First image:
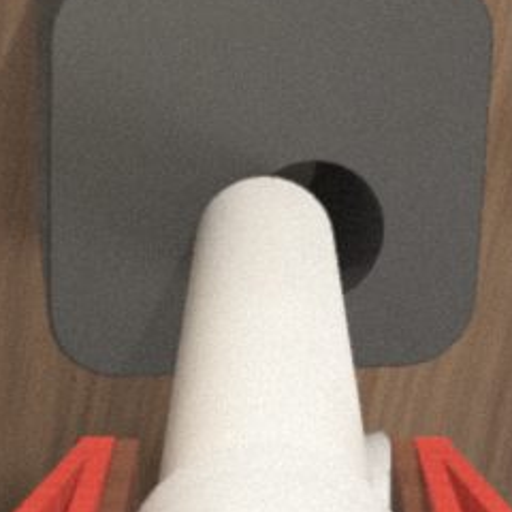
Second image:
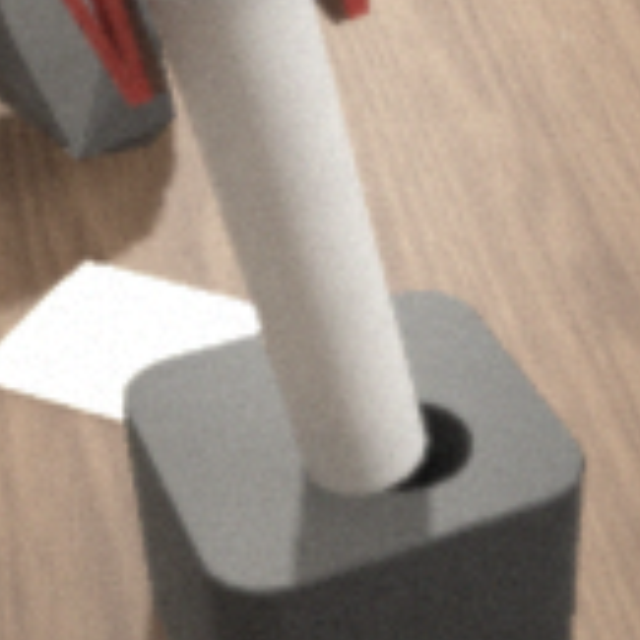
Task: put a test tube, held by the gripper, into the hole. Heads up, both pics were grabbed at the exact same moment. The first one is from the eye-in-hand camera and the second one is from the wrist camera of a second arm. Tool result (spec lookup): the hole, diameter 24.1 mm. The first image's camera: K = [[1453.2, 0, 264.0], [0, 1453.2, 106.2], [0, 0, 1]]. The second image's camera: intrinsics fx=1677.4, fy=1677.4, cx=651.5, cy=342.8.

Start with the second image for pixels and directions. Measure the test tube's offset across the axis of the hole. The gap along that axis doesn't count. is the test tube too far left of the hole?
yes
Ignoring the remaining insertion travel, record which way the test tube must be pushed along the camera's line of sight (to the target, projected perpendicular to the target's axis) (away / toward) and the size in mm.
Away, 4 mm
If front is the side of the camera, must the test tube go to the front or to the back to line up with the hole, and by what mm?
To the back, 4 mm.
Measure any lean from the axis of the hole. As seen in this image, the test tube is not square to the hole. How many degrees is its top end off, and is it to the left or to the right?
10 degrees, to the left
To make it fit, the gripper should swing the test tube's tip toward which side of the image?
Left
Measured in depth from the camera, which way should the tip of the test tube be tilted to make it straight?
Toward the camera
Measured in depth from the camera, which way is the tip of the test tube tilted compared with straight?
Away from the camera
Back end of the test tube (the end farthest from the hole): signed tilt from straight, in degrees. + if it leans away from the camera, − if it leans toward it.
-4°
